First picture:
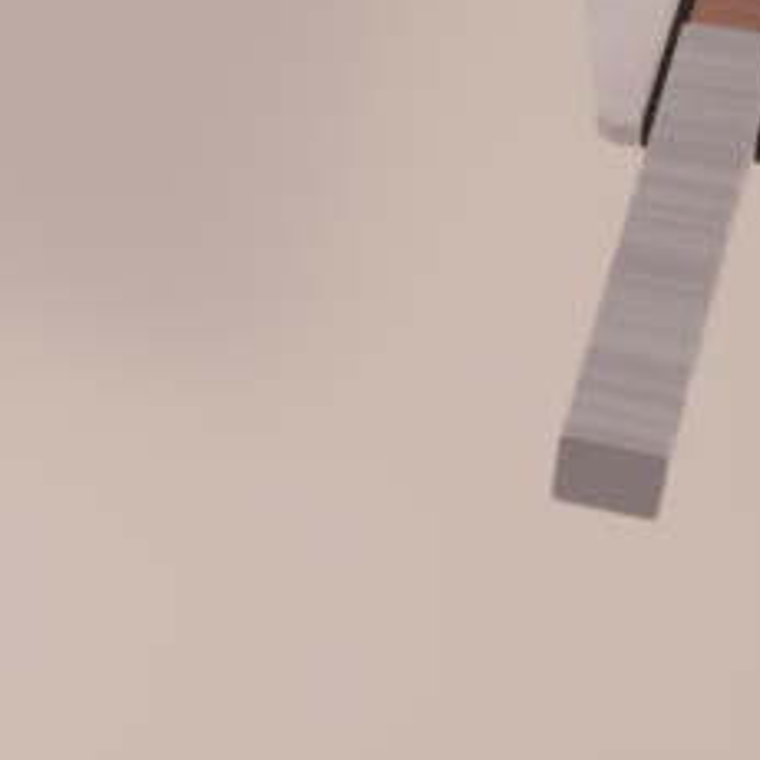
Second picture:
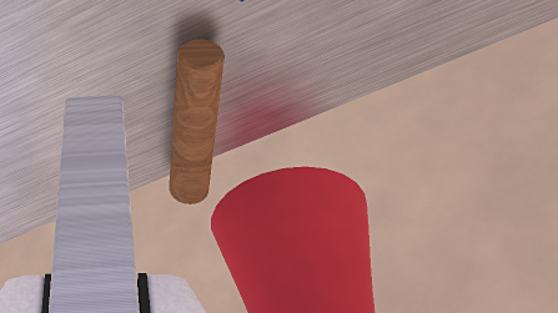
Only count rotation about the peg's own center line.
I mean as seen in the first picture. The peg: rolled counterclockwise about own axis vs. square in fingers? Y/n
No
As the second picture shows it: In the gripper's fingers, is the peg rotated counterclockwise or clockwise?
Counterclockwise
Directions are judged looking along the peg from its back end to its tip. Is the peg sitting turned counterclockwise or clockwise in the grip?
Counterclockwise
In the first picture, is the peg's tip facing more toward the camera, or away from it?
Toward
